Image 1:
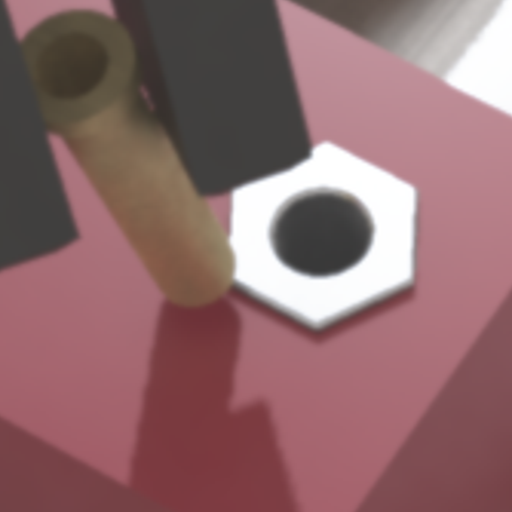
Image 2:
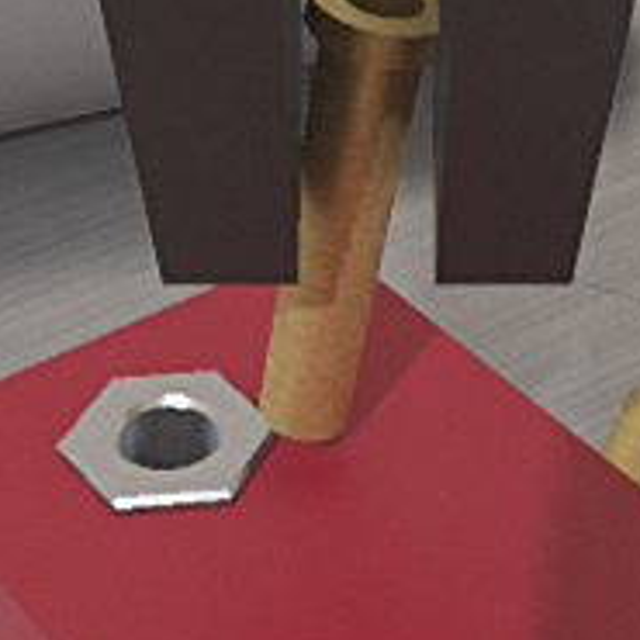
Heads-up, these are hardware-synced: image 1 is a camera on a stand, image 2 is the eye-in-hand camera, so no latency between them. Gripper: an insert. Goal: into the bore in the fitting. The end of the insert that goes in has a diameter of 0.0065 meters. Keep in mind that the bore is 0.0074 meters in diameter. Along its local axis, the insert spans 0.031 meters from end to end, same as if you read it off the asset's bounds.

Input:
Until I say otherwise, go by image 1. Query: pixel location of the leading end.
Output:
[196, 267]
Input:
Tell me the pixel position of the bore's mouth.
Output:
[321, 231]
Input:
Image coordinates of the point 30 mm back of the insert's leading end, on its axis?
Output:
[74, 71]
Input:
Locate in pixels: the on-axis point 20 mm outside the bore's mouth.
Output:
[301, 84]
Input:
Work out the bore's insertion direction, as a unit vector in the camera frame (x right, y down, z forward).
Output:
[-0.01, 0.43, 0.91]
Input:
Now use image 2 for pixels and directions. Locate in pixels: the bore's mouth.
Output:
[168, 432]
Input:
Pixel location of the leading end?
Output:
[303, 411]
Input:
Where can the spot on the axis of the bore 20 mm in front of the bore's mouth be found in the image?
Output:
[136, 187]
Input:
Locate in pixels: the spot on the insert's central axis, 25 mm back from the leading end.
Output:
[364, 89]
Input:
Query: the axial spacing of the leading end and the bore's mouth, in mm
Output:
2 mm
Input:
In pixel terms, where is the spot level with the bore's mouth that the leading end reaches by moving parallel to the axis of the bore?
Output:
[304, 429]
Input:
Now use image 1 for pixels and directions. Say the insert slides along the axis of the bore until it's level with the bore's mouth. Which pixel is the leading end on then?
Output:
[198, 278]
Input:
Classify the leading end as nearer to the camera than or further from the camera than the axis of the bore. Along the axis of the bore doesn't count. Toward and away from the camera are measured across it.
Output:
nearer
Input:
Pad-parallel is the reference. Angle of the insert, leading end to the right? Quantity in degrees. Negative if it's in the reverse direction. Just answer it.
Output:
10
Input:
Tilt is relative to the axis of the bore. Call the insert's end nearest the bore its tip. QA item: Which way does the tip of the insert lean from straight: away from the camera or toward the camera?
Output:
The tip leans 3° away from the camera.
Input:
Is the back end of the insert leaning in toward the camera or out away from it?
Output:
toward
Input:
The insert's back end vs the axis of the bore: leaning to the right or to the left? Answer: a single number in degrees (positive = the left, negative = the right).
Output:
10
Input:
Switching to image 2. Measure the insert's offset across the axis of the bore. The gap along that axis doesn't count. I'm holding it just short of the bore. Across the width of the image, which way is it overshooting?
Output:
To the right.
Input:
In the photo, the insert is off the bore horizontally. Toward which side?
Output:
The right side
